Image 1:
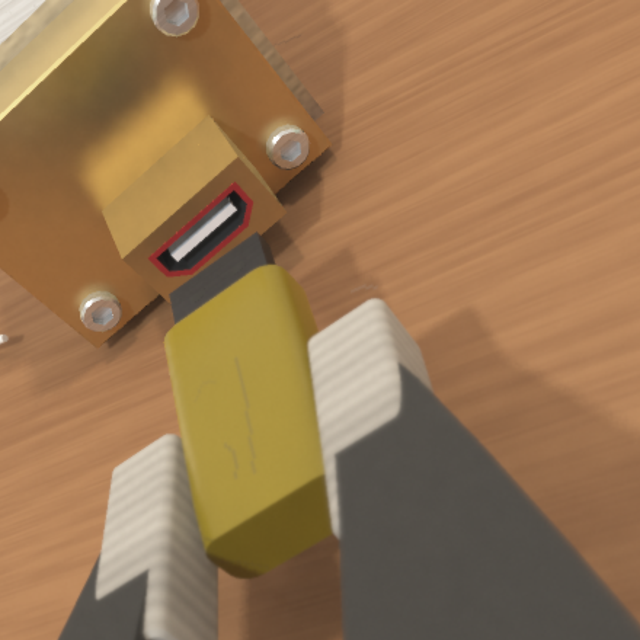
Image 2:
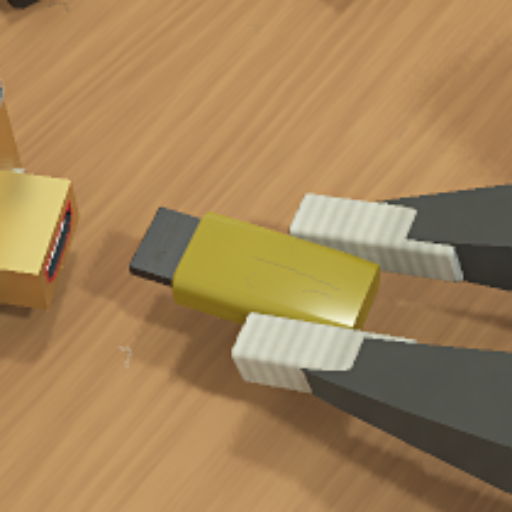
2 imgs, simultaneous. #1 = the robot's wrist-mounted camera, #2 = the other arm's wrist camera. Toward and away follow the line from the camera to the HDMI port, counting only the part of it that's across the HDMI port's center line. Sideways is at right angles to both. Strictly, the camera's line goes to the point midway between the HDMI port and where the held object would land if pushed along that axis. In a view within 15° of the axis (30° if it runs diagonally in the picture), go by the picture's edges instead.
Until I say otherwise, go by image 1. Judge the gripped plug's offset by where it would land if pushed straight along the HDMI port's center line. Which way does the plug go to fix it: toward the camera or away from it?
Away from the camera, 4.2 mm.
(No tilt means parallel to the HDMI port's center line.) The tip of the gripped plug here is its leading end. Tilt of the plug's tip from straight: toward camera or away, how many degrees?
Toward, 3°
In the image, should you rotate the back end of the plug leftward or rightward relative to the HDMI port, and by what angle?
Rightward, 9°
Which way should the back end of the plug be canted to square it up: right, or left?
It should be canted right.
